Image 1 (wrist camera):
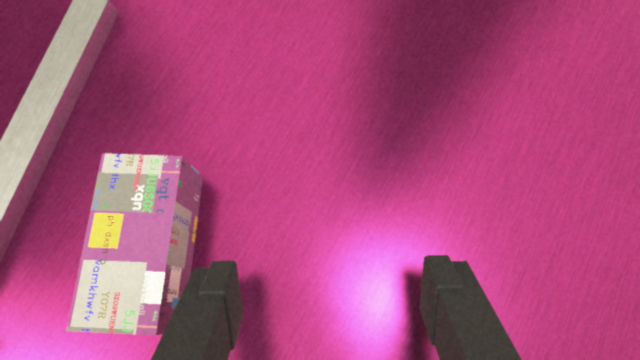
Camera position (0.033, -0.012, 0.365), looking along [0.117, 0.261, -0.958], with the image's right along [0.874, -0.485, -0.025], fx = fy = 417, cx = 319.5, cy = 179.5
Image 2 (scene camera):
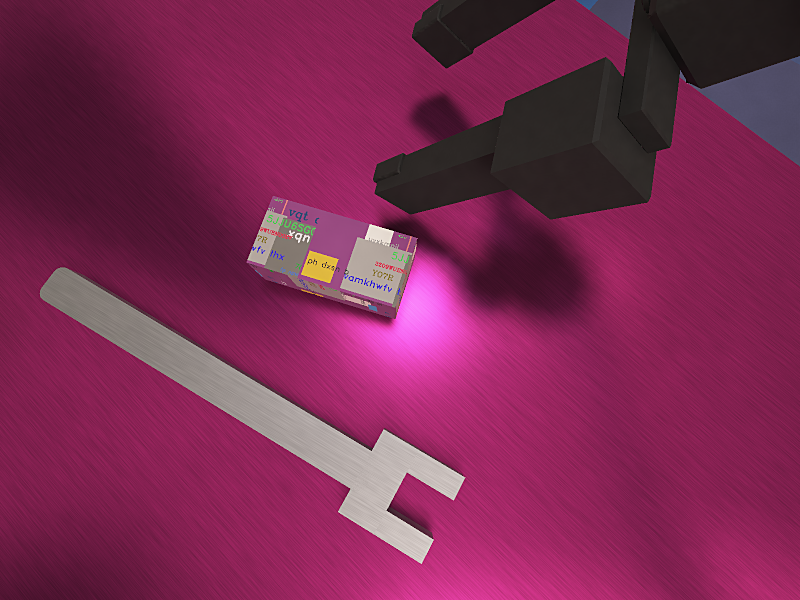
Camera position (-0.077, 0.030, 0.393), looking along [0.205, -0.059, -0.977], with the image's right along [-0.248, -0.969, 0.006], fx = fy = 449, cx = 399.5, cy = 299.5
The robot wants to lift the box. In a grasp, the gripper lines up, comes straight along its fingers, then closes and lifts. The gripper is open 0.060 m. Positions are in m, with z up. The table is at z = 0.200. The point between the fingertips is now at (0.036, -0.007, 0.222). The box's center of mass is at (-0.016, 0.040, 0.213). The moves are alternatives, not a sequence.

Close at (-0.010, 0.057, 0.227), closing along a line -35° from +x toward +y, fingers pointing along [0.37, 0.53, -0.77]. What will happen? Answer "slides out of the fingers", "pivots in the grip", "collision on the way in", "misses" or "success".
success

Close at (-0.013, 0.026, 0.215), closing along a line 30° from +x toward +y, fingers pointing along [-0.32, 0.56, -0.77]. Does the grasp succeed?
No

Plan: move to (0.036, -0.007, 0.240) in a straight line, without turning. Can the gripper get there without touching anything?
Yes.

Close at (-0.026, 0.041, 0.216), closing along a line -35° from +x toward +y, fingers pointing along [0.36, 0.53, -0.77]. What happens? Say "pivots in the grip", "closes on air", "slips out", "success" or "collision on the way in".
success

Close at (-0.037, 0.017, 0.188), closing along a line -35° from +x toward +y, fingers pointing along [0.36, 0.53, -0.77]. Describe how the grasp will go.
A finger hits the table on the way in.

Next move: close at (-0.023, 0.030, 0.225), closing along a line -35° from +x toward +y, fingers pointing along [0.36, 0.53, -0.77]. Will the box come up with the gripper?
Yes.
